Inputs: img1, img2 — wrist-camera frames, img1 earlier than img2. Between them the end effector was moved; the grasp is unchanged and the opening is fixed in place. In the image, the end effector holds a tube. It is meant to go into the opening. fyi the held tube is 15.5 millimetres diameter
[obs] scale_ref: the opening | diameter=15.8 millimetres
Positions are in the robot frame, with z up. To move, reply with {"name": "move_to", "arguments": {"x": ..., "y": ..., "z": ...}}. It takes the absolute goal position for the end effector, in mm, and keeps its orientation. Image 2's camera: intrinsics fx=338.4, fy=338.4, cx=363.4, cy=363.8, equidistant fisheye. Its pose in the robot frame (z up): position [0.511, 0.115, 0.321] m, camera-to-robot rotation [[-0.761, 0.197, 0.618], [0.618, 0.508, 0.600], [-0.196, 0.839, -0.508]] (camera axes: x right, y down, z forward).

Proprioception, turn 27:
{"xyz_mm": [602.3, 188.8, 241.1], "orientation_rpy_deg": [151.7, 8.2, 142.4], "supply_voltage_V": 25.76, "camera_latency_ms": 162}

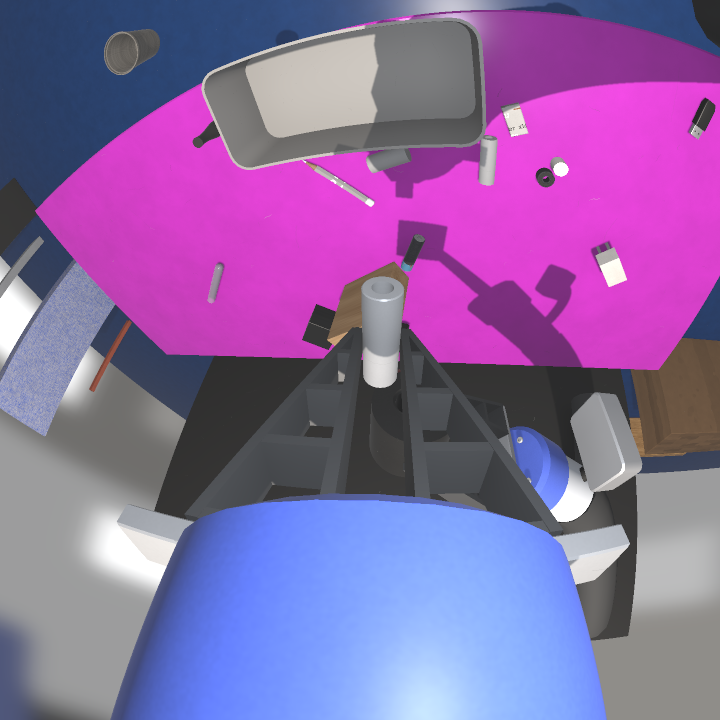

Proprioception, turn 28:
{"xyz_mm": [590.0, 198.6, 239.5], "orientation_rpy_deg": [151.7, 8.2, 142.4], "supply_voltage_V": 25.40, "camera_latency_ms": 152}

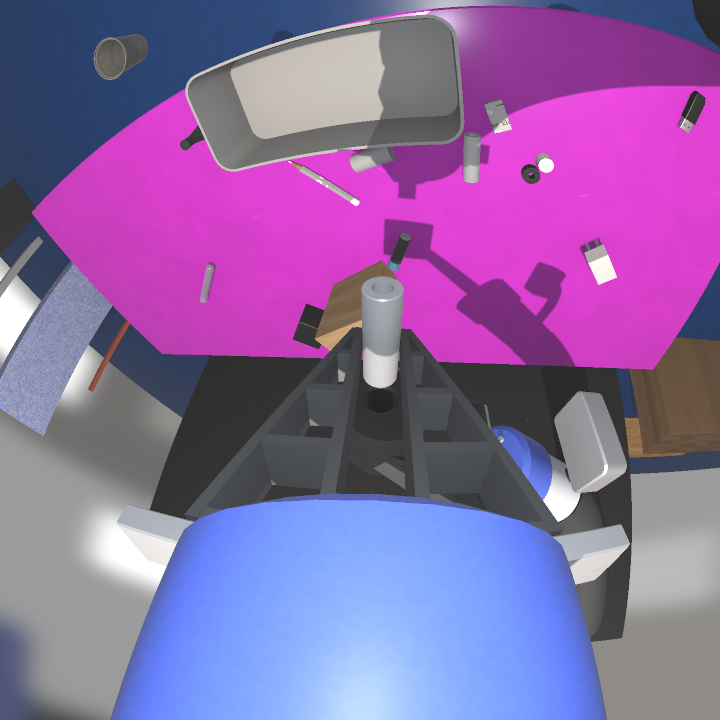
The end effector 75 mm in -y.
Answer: {"name": "move_to", "arguments": {"x": 590.0, "y": 123.6, "z": 239.5}}
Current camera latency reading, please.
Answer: 152 ms
